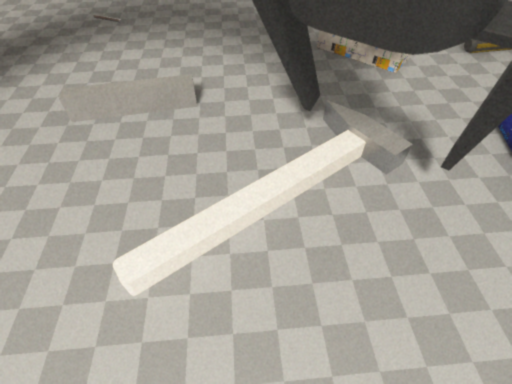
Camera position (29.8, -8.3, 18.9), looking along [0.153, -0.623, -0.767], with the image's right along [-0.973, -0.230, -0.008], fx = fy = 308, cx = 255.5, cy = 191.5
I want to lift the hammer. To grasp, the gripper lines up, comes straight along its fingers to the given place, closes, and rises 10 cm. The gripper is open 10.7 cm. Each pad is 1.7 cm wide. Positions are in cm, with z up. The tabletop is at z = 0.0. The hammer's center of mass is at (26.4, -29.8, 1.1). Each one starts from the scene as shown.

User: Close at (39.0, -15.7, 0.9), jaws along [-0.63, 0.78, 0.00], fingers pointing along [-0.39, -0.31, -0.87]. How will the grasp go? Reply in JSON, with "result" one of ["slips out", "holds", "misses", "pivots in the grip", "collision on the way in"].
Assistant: {"result": "pivots in the grip"}

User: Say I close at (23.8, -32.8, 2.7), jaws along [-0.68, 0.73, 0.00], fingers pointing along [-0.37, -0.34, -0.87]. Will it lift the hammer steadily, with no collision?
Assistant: No.

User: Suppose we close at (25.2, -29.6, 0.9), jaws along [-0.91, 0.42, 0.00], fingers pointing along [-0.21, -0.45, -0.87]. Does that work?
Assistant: Yes

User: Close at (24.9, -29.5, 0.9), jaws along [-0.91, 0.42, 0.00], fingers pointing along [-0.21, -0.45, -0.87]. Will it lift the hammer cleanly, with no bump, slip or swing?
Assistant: Yes

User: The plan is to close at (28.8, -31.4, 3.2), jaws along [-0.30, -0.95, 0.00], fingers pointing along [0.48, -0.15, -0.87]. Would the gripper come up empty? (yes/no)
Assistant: yes
